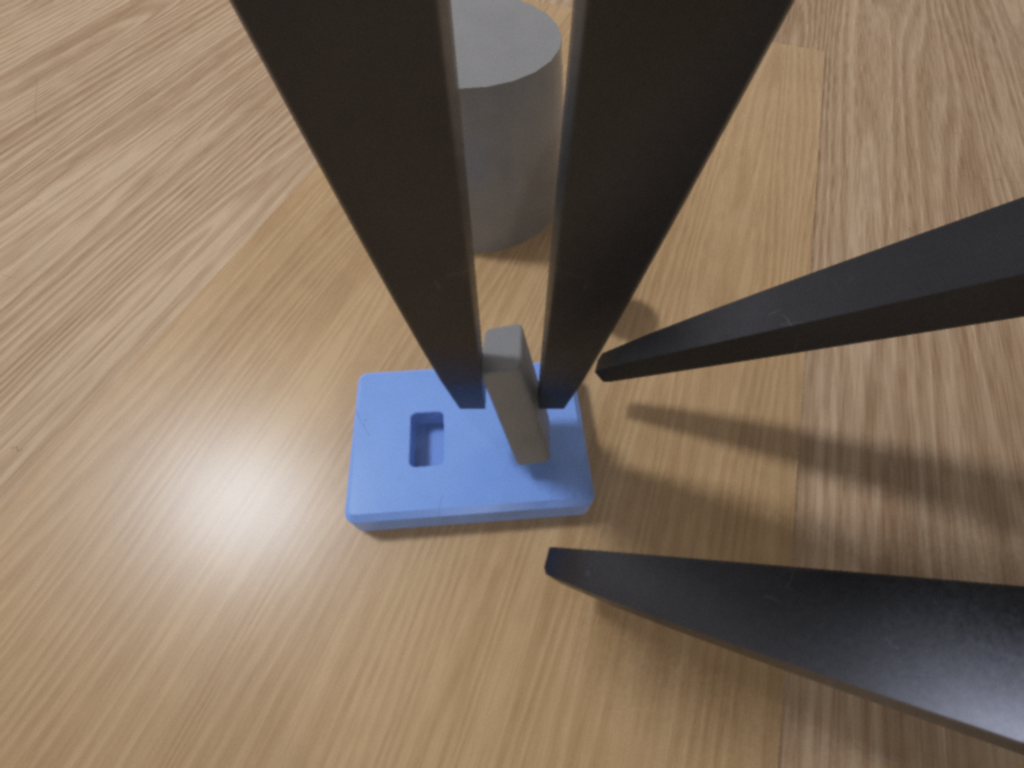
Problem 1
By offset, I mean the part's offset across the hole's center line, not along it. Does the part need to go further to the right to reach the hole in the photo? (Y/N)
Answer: N
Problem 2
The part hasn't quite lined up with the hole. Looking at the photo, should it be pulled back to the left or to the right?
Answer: It should be pulled back to the left.
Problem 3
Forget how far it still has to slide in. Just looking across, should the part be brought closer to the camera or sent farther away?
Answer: farther away
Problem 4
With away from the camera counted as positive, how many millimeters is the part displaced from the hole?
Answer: -8 mm
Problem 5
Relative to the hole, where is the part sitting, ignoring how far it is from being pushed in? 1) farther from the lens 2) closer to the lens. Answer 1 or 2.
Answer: 2
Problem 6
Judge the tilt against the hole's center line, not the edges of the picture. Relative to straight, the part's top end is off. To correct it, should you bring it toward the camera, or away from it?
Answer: toward
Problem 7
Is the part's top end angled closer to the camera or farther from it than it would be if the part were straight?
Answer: It's angled farther from the camera.
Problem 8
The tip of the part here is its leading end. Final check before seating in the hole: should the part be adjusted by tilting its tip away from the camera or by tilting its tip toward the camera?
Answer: It should be adjusted by tilting its tip 19° away from the camera.
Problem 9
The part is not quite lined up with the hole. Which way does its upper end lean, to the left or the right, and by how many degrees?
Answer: To the left, 12°
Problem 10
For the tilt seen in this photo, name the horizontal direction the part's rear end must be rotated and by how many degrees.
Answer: Right, 12°
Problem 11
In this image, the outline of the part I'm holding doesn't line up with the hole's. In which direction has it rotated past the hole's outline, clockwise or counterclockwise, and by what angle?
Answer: Clockwise, 4°.
